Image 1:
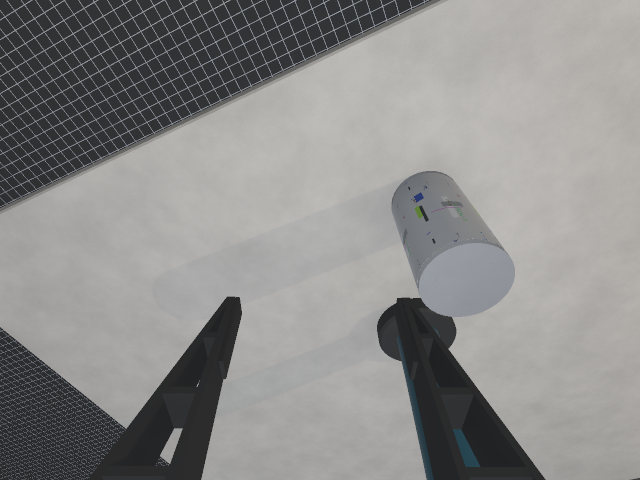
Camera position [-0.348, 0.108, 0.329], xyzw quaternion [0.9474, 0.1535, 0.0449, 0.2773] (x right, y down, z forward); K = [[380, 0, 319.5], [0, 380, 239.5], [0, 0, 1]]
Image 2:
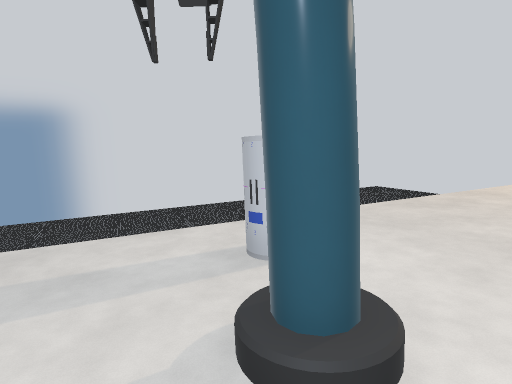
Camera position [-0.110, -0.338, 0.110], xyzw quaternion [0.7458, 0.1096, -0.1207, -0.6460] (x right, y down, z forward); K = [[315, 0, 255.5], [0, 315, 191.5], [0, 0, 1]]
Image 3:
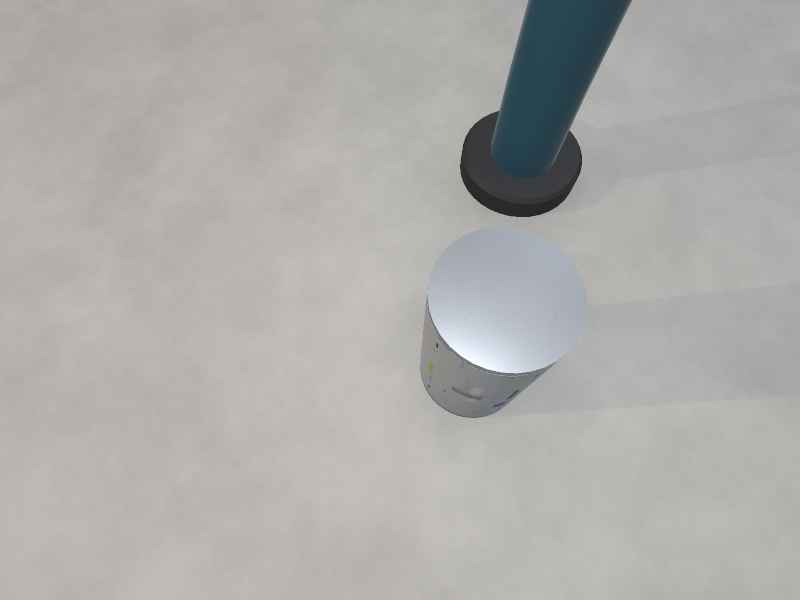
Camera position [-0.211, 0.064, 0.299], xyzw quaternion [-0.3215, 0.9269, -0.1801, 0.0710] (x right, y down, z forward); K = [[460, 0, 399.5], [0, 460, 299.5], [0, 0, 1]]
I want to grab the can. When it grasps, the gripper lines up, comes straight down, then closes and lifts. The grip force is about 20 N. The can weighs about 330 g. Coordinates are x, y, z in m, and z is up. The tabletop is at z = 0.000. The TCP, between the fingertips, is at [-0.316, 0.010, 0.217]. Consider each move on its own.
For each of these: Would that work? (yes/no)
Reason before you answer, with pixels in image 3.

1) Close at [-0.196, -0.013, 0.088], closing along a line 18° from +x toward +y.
Open fingertips: [423, 309] and [545, 351]
Their height above the table: 0.088 m
Way in: a finger hits the can at [567, 338].
Answer: no

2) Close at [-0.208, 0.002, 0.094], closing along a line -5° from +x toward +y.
Open fingertips: [437, 323] and [542, 413]
Their height above the table: 0.094 m
Way in: a finger hits the can at [447, 293].
Answer: no
